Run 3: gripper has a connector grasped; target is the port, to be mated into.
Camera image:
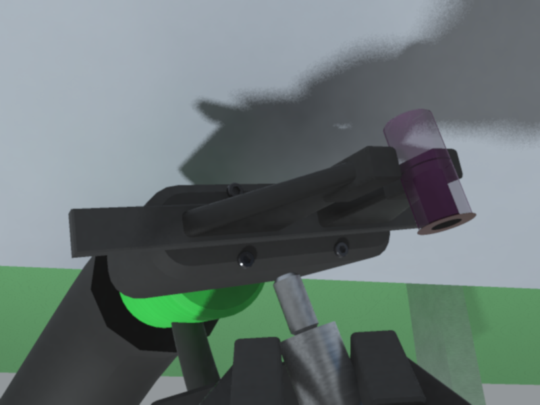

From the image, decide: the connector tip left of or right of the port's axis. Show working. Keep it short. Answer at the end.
Leading end at [284, 276], port at [446, 224]
Gap along the axis ≈ 3.0 mm
Pushed straight in, it lands at [281, 261]
Its miss has a component of 168.5 px left
Scale that way ≈ 5.17 px/mm
Offset = 168.5 / 5.17 = 32.6 mm
Answer: Left
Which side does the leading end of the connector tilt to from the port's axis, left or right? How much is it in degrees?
Left, 6°
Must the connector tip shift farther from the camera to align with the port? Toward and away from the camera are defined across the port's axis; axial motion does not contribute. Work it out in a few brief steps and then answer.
Leading end at [284, 276], port at [446, 224]
Gap along the axis ≈ 3.0 mm
Pushed straight in, it lands at [281, 261]
Its miss has a component of 11.2 px closer to the camera
Scale that way ≈ 1.08 px/mm
Offset = 11.2 / 1.08 = 10.4 mm
Answer: Yes
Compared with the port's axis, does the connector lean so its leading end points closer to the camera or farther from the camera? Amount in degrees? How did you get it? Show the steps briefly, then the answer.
If it were straight, the connector would be seen about 79° from end-on
It's seen about 81° from end-on
Its back end leans 81 - 79 = 2° farther from the camera, so its leading end points closer to the camera
Answer: Closer, 2°
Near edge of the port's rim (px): [447, 220]
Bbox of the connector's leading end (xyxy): [275, 272, 294, 280]
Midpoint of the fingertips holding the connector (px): [315, 349]
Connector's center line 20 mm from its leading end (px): [325, 382]
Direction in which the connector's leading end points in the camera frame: [-0.35, -0.89, 0.31]
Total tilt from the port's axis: 7°
